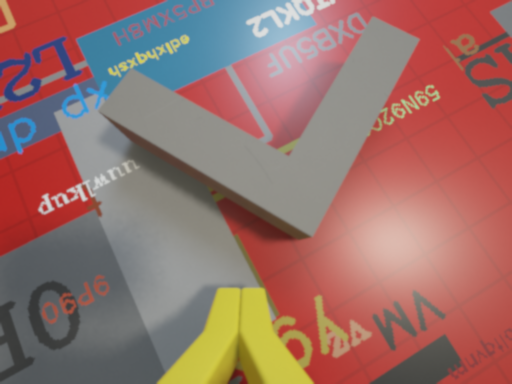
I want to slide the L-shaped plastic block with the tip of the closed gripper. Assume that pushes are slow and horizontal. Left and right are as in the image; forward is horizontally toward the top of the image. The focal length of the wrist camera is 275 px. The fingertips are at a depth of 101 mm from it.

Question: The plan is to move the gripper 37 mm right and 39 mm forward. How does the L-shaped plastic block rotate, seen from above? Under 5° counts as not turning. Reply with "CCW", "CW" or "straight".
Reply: CCW

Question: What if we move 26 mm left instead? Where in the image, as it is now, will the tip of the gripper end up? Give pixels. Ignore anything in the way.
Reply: (168, 303)

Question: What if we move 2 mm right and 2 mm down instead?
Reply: (247, 302)
